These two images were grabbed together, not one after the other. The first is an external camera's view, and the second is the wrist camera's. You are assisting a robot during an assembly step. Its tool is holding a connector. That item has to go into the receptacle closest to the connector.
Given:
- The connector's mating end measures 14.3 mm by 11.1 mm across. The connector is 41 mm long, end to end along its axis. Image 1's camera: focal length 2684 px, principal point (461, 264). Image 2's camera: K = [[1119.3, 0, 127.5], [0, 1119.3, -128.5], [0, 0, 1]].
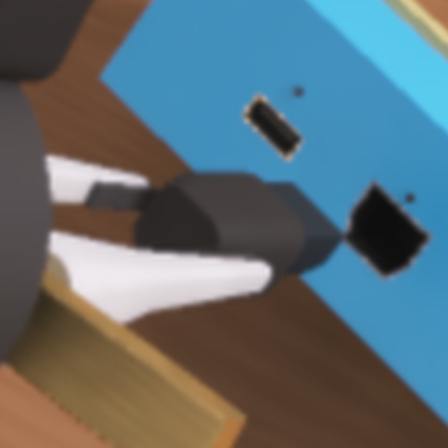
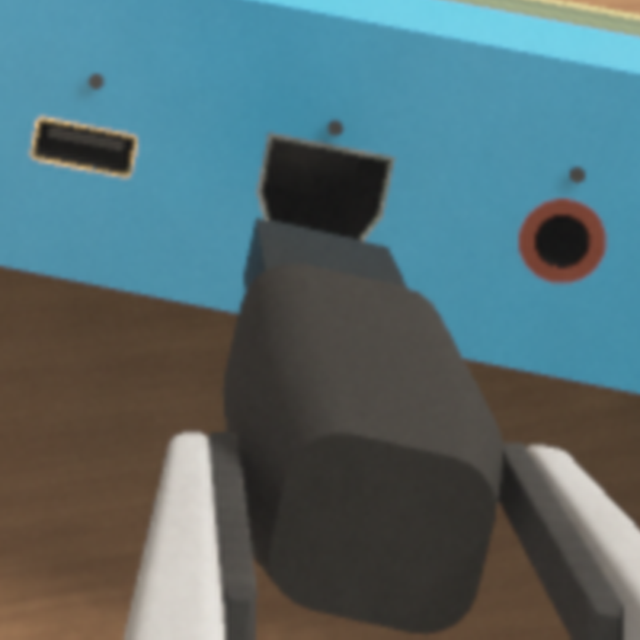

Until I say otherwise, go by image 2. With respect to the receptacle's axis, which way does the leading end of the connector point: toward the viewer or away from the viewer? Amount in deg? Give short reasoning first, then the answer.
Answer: Leading end at (310, 280)
30 mm back along its center line: (355, 441)
If it were straight, that would be at (355, 441)
The difference has a component of 0.0 px toward the viewer
At about 12.17 px/mm, that's 0.0 / 12.17 = 0.0 mm
Its rear end leans asin(0.0 / 30) = 0° that way
Answer: 0°
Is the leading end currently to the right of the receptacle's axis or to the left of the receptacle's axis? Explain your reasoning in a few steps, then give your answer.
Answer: Leading end at (310, 280), receptacle at (321, 193)
Gap along the axis ≈ 22.1 mm
Pushed straight in, it lands at (289, 205)
Its miss has a component of 34.3 px to the left
Scale that way ≈ 7.94 px/mm
Offset = 34.3 / 7.94 = 4.3 mm
Answer: Left
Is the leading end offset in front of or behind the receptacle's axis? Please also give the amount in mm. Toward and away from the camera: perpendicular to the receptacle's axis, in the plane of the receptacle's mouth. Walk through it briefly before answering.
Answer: Image 2: leading end at (310, 280), receptacle at (321, 193)
Image 1: leading end at (302, 232), receptacle at (383, 234)
Let g be the gap along the axis, d the offset away from image 2's camera, and s the offset to the right in image 2
s ≈ -4.3 mm
In image 2 it looks 7.9 mm out along the axis: 0.36 g + 0.93 d + 0.04 s = 7.9
In image 1 it looks 14.2 mm out along the axis: 0.47 g + 0.21 d - 0.86 s = 14.2
Solving: g = 22.3 mm, d = 0.0 mm
Answer: 0.0 mm
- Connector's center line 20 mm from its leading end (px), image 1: (243, 234)
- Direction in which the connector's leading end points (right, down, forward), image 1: [0.45, -0.03, 0.89]
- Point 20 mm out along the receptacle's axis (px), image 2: (345, 258)
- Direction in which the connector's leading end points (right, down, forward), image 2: [0.04, -0.06, 1.00]
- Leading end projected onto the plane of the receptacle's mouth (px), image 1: (362, 230)
